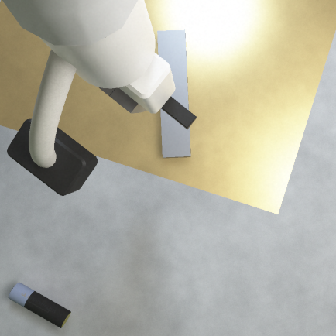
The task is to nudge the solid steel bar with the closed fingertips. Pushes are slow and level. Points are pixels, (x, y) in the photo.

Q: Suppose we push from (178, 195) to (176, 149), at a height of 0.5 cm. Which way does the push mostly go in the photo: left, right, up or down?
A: up

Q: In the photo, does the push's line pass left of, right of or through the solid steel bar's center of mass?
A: Through it

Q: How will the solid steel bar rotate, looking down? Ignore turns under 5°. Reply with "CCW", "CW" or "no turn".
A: no turn
